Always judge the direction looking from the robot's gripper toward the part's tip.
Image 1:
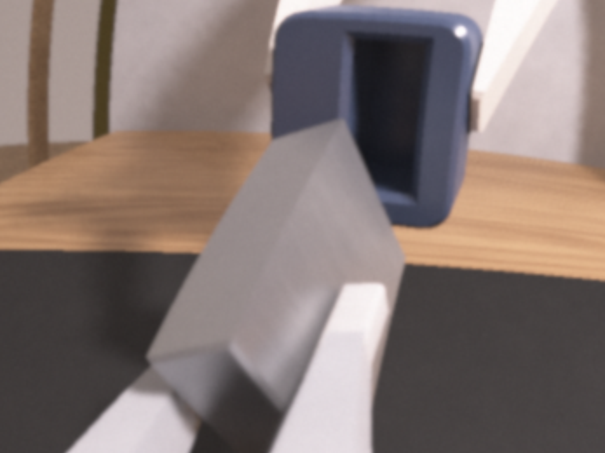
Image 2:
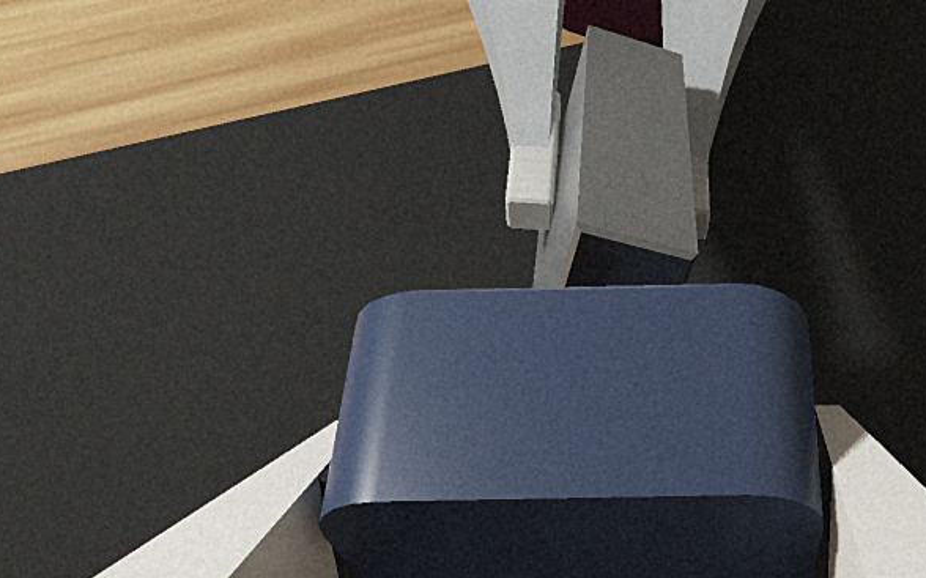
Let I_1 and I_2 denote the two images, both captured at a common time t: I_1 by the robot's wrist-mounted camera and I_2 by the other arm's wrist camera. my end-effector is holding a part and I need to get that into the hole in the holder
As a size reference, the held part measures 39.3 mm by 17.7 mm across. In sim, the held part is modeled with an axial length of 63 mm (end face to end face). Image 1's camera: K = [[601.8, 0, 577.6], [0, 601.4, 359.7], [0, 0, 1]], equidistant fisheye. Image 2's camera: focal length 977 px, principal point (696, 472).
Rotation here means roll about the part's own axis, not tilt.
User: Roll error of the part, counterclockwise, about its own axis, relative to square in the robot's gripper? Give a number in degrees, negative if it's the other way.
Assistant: 13

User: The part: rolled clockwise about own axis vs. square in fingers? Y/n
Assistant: no
